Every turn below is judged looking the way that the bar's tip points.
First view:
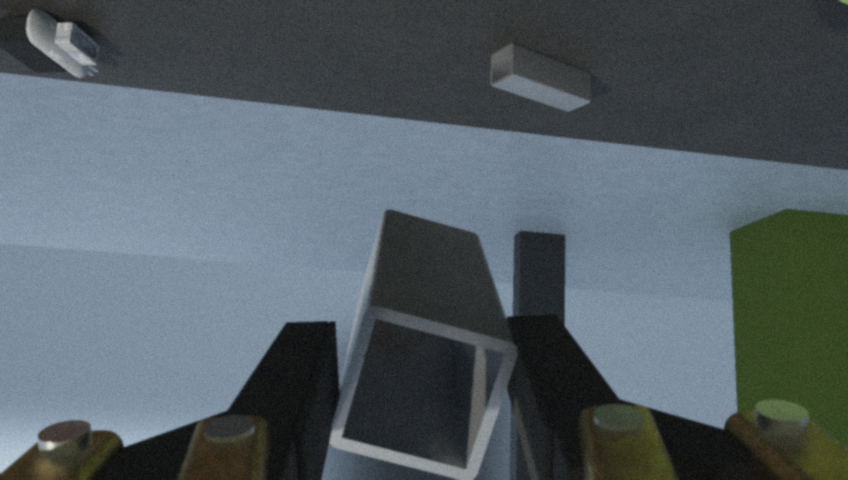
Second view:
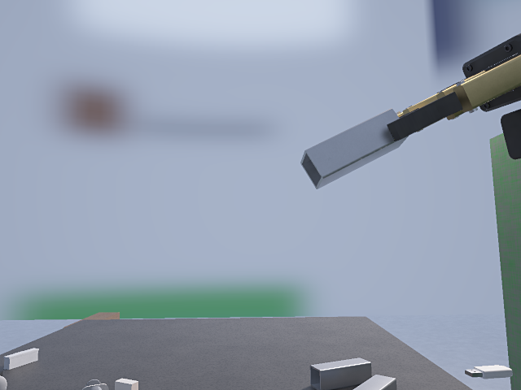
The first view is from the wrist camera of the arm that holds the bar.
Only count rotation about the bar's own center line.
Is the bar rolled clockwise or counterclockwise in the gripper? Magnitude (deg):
18° clockwise
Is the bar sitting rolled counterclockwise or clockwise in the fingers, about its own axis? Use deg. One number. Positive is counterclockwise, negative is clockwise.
-18
